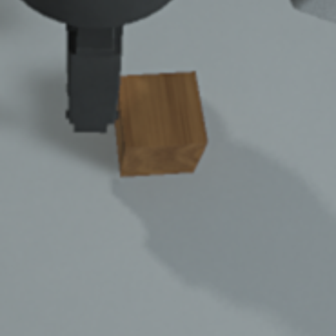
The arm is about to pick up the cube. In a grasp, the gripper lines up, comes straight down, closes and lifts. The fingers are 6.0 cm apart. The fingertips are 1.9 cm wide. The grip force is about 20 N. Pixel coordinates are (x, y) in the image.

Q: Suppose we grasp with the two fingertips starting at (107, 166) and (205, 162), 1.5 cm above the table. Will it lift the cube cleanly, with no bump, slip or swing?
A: Yes
